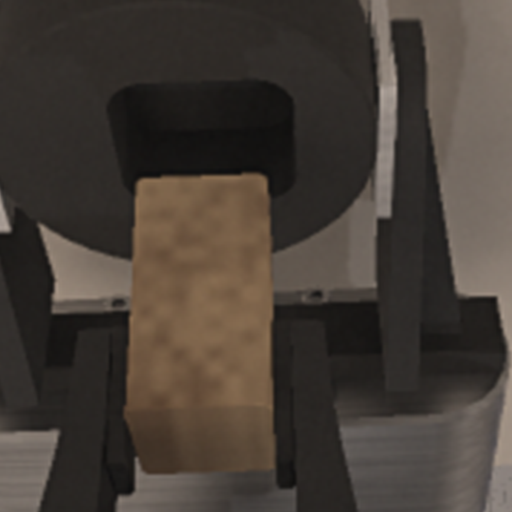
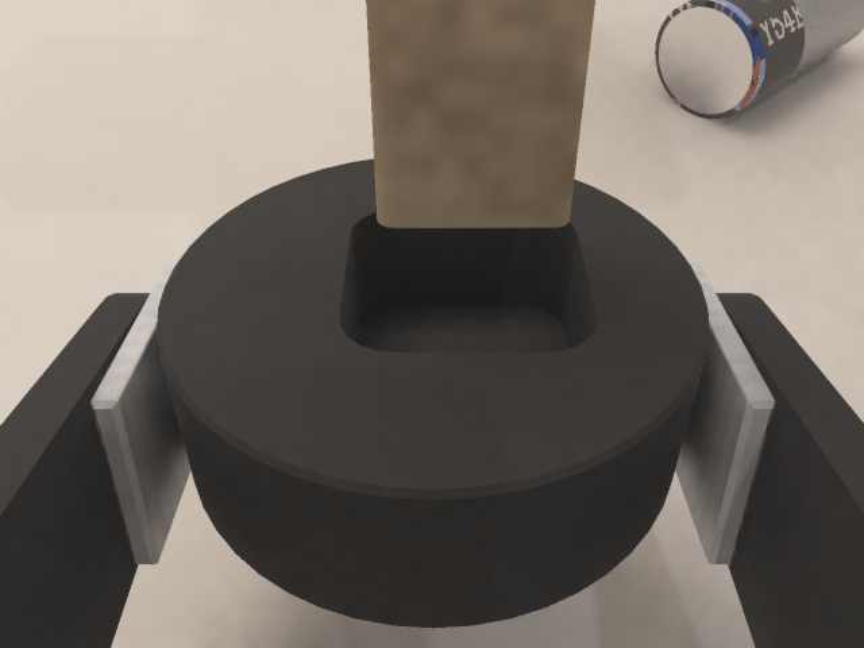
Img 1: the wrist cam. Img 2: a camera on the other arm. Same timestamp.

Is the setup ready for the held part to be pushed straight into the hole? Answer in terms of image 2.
Yes. It's lined up and straight, so push it straight in.
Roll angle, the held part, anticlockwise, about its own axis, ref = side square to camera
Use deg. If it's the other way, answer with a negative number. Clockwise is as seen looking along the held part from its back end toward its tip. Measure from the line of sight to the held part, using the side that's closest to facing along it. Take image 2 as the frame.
3
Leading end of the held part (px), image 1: [206, 216]
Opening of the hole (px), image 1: [205, 145]
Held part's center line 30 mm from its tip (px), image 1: [204, 436]
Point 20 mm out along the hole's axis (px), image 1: [204, 276]
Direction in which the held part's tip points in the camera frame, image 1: [-0.05, -0.85, 0.53]
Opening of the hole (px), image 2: [465, 272]
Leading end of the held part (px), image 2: [470, 178]
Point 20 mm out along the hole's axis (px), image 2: [472, 66]
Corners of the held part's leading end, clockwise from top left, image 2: [384, 136], [550, 136], [571, 228], [376, 228]
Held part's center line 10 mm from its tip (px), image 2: [474, 65]
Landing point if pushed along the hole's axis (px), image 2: [467, 278]
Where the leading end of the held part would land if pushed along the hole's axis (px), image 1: [207, 150]
